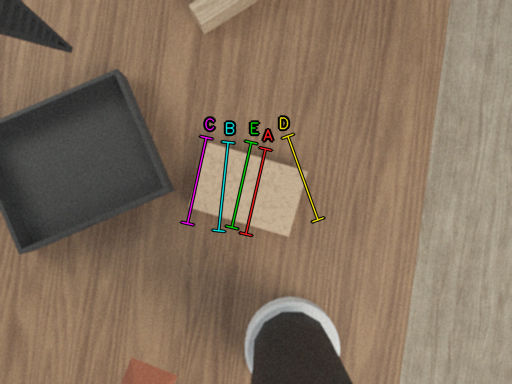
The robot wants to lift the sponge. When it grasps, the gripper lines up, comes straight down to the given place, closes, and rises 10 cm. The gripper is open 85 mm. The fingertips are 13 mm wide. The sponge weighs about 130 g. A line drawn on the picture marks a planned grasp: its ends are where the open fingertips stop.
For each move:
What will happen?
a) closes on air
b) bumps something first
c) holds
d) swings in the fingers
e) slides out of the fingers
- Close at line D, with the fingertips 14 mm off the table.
e
